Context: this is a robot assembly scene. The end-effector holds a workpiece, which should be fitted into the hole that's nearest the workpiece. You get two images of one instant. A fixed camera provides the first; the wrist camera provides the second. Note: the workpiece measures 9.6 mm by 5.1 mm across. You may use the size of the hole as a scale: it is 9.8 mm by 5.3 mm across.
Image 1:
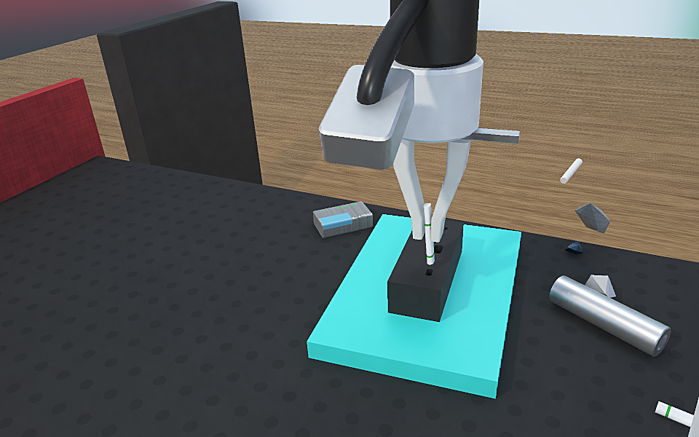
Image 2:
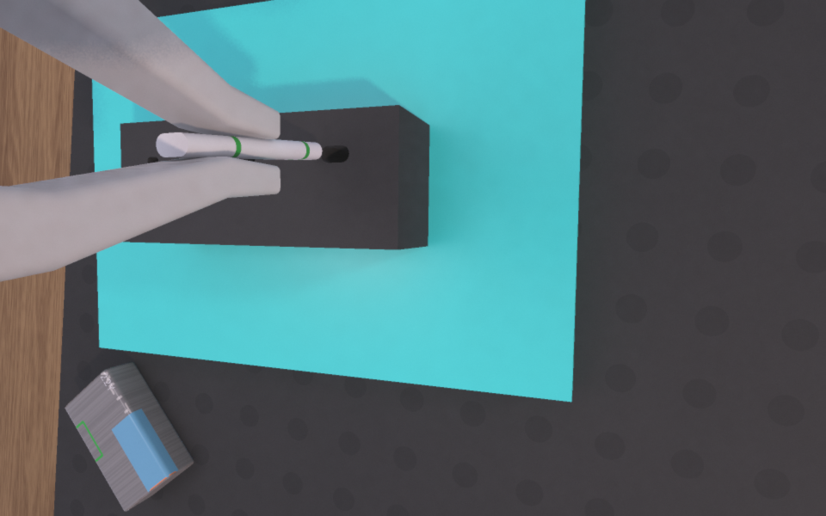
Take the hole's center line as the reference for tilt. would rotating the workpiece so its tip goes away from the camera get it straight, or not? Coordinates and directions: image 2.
yes

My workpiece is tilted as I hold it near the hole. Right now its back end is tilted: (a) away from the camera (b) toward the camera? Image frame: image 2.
a

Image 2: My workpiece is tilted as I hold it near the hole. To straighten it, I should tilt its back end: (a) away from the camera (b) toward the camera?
b

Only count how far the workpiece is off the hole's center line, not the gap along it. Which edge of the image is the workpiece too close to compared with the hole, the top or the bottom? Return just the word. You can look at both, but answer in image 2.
bottom

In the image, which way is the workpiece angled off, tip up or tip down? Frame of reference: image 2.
Tip up

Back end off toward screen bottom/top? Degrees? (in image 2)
Toward screen bottom, 8°

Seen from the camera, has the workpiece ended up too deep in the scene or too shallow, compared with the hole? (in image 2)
Too deep

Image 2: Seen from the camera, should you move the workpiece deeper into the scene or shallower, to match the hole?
Shallower
